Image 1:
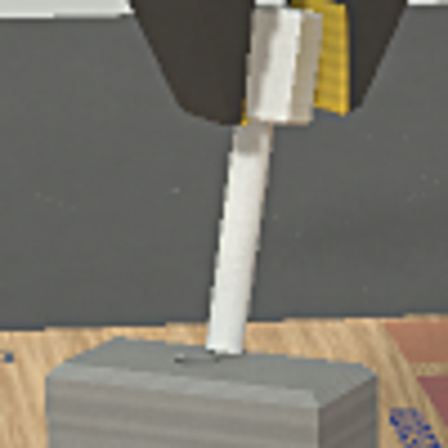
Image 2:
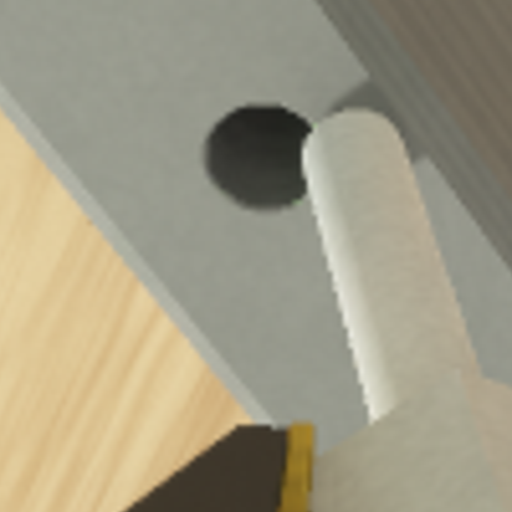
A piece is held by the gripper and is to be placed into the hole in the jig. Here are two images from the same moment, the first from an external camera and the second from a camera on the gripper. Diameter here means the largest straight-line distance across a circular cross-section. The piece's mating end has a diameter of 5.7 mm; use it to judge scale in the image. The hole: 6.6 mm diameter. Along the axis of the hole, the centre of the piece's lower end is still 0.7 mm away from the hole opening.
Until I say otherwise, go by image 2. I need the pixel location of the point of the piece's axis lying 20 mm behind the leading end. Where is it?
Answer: (409, 339)

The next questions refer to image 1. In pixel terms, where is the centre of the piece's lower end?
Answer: (224, 349)

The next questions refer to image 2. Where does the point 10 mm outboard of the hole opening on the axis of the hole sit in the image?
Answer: (249, 249)

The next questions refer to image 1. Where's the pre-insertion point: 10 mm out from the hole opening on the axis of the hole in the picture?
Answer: (196, 295)

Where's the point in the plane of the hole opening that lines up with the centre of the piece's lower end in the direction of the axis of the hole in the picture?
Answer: (224, 354)

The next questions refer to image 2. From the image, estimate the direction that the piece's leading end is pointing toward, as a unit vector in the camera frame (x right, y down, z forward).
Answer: [-0.16, -0.55, 0.82]

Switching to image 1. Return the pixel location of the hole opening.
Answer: (198, 359)

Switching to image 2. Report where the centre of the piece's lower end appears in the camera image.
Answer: (353, 155)

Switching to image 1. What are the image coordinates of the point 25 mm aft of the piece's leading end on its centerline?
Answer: (246, 187)

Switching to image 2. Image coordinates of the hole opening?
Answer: (264, 158)

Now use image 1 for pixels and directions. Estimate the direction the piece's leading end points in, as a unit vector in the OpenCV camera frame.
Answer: [-0.15, 0.97, 0.20]

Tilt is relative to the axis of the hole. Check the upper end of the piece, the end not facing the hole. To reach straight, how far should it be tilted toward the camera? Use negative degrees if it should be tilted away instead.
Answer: 7°

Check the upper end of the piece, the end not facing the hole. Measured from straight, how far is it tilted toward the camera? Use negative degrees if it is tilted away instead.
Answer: -7°

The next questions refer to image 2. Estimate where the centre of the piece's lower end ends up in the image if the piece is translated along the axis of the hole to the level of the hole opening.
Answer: (353, 149)

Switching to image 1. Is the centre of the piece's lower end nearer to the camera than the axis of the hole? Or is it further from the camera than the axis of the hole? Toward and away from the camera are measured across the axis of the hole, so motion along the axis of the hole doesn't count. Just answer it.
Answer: Further

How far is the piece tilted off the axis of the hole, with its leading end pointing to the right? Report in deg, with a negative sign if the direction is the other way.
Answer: -9

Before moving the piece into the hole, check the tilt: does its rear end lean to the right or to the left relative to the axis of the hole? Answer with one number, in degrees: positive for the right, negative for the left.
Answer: 9
